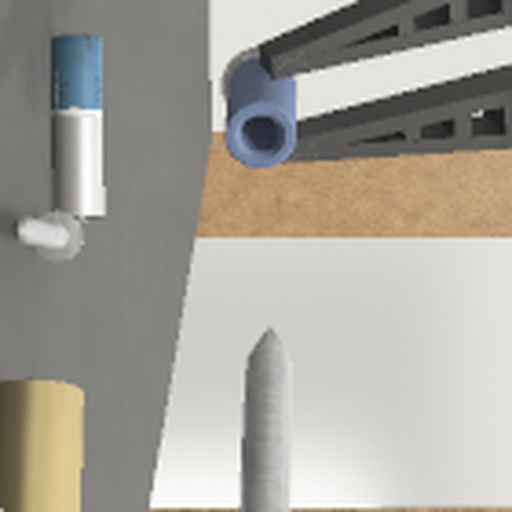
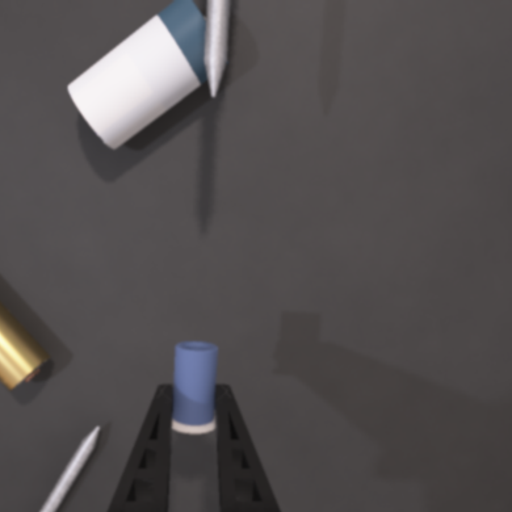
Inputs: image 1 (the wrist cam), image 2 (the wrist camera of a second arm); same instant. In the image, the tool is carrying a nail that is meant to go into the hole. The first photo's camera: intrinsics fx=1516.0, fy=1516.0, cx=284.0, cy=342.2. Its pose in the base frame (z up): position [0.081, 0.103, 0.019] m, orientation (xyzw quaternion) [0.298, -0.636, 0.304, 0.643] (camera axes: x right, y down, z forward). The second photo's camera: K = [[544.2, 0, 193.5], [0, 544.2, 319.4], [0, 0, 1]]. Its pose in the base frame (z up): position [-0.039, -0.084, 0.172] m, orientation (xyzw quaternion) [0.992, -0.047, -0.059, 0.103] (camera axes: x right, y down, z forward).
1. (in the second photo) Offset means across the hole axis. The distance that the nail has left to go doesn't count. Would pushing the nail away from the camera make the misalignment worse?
No
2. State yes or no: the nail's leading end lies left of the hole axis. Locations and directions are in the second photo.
no
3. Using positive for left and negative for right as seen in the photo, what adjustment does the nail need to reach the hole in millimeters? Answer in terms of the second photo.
+1.0 mm
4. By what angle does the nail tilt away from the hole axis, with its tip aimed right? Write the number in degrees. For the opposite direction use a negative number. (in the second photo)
0
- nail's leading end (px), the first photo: x=270, y=330
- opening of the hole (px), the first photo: x=260, y=136
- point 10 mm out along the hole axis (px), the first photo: x=259, y=159
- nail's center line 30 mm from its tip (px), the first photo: x=266, y=459
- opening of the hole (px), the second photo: x=196, y=345
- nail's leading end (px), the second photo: x=213, y=96
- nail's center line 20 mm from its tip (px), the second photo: x=218, y=14
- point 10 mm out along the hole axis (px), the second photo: x=198, y=312
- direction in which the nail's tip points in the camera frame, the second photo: [-0.05, 0.98, 0.20]
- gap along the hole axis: 68.6 mm
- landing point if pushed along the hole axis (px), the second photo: x=200, y=348
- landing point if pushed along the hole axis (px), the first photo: x=275, y=129
